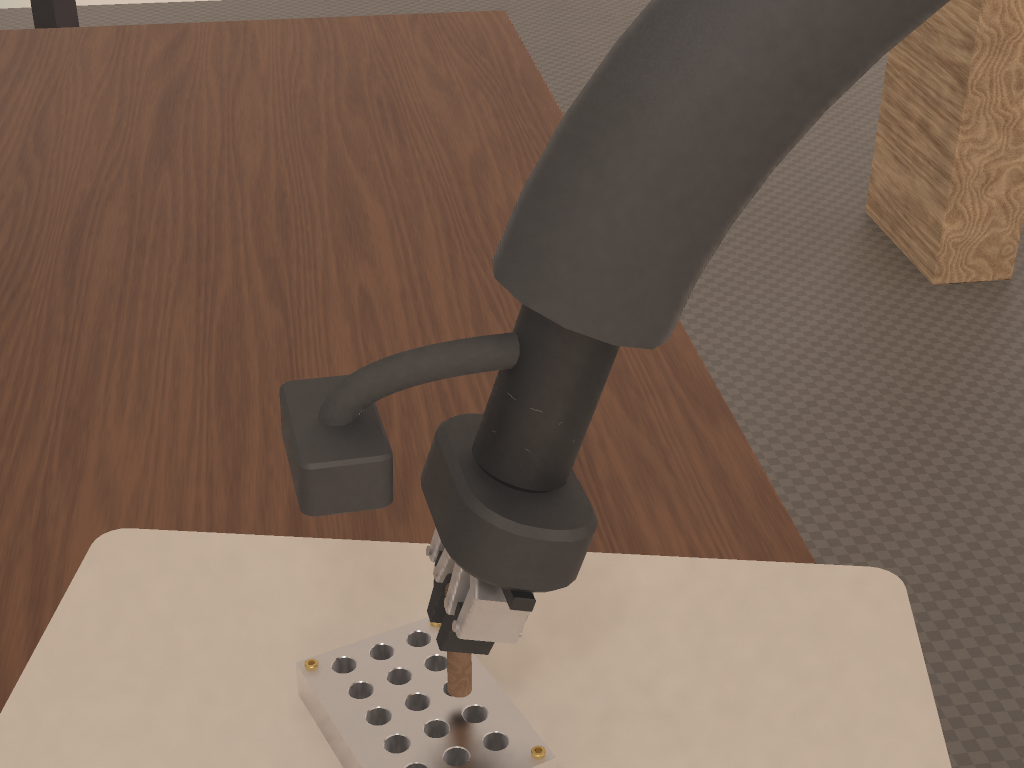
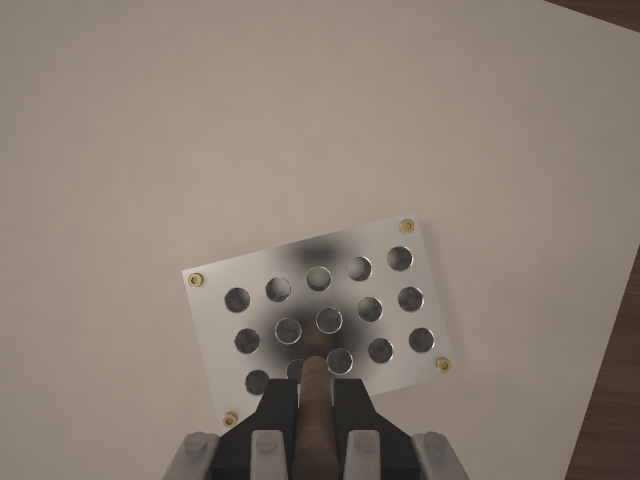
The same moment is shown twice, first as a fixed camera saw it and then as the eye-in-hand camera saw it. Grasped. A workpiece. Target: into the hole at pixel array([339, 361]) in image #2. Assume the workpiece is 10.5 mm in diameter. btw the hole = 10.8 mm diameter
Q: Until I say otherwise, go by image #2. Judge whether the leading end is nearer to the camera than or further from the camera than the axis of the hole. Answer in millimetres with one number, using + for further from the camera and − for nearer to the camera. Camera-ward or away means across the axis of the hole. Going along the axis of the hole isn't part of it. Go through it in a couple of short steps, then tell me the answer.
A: Image #2: leading end at [315, 368], hole at [339, 361]
Image #1: leading end at [459, 689], hole at [455, 687]
Let g be the gap along the axis, d the offset away from image #2's camera, and s the offset to the right in image #2
s ≈ -10.4 mm
In image #2 it looks 0.5 mm out along the axis: 0.36 g + 0.93 d + 0.1 s = 0.5
In image #1 it looks -0.7 mm out along the axis: 0.74 g + 0.21 d + 0.64 s = -0.7
Solving: g = 8.5 mm, d = -1.6 mm
So: -1.6
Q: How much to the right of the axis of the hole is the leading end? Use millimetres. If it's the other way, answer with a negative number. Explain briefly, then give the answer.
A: Leading end at [315, 368], hole at [339, 361]
Gap along the axis ≈ 8.5 mm
Pushed straight in, it lands at [315, 360]
Its miss has a component of 23.8 px to the left
Scale that way ≈ 2.29 px/mm
Offset = 23.8 / 2.29 = 10.4 mm
So: -10.4
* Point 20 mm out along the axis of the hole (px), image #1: [454, 652]
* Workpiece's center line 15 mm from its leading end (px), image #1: [459, 662]
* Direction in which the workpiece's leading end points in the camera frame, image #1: [-0.01, 0.86, 0.51]
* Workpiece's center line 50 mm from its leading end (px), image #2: [315, 453]
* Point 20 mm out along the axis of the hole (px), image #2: [344, 382]
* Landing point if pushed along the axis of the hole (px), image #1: [459, 703]
